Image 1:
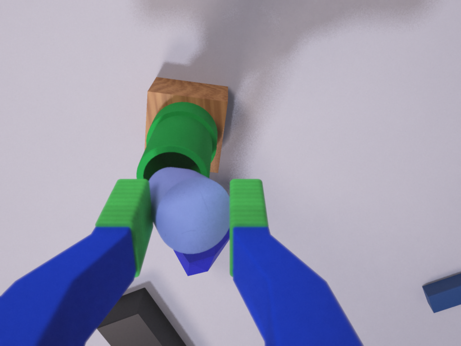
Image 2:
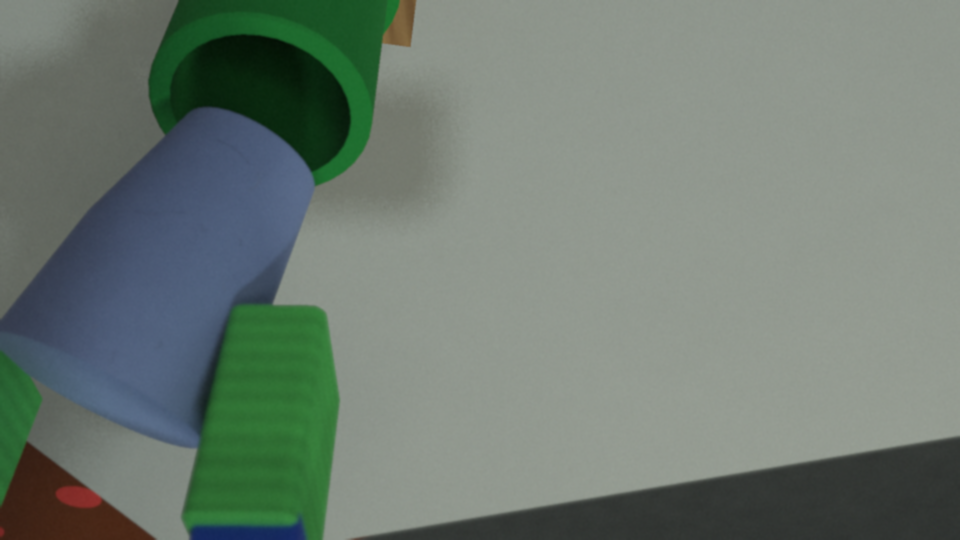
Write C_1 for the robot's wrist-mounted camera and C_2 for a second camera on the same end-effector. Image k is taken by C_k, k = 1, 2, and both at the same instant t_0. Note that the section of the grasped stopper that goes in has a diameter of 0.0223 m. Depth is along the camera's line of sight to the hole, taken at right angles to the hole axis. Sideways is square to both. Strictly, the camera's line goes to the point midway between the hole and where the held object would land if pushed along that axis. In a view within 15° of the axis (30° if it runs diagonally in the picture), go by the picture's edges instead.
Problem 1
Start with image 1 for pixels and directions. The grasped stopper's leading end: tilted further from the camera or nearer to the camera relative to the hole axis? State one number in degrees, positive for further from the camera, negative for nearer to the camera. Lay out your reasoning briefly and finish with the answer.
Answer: Leading end at [169, 190]
30 mm back along its center line: [193, 213]
If it were straight, that would be at [157, 238]
The difference has a component of 26.5 px nearer to the camera
At about 2.77 px/mm, that's 26.5 / 2.77 = 9.6 mm
Its tail end leans asin(9.6 / 30) = 19° that way, so its leading end points further from the camera
Final answer: 19
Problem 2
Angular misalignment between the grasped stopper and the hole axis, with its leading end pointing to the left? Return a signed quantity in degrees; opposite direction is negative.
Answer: 17
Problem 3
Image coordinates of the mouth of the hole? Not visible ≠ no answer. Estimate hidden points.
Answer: [172, 178]
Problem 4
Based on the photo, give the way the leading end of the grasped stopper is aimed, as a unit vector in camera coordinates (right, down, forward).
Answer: [-0.37, -0.20, 0.91]
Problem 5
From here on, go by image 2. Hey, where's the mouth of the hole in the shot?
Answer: [261, 111]
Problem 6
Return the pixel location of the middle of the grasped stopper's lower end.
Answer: [249, 157]
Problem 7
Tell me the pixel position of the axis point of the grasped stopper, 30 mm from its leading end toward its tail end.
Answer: [110, 374]
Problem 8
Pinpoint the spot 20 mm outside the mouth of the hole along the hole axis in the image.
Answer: [232, 221]
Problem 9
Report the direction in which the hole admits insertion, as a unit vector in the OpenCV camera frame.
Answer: [0.00, -0.73, 0.68]
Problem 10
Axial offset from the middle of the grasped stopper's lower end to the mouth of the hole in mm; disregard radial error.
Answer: 9.0 mm
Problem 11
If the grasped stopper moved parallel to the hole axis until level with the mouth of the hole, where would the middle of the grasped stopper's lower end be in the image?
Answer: [261, 111]
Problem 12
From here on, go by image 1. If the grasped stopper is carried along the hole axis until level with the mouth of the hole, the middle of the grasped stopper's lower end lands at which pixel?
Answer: [172, 178]
